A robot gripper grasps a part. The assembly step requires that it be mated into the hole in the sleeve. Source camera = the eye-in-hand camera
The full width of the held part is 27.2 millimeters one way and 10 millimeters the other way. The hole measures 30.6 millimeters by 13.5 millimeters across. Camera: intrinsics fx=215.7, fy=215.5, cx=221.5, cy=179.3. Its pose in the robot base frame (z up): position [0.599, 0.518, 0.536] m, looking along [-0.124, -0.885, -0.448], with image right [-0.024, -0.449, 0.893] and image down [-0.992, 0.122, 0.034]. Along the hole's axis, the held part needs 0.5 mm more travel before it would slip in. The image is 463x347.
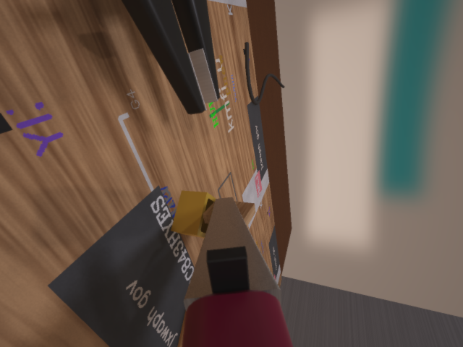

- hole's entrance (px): (207, 215)
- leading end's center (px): (211, 210)
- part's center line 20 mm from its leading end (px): (230, 213)
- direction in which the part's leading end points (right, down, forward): [-0.88, -0.05, 0.46]
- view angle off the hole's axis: 60°
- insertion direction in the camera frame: [-0.89, -0.03, 0.45]
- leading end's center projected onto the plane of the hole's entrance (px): (210, 210)
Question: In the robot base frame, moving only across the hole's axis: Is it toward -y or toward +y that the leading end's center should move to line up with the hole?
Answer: +y
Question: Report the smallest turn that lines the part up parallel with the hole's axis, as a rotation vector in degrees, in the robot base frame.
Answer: [1, 1, 0]
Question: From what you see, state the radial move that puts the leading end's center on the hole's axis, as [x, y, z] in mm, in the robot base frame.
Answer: [-3.7, 5.3, 0.0]
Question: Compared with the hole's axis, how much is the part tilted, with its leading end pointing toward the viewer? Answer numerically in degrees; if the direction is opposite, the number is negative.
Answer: -1
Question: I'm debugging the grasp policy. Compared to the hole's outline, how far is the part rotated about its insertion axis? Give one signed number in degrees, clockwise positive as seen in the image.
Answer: 43°
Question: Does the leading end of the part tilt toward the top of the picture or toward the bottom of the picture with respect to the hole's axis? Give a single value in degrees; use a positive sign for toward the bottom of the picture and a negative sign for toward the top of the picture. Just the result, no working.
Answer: -1
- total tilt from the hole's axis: 2°
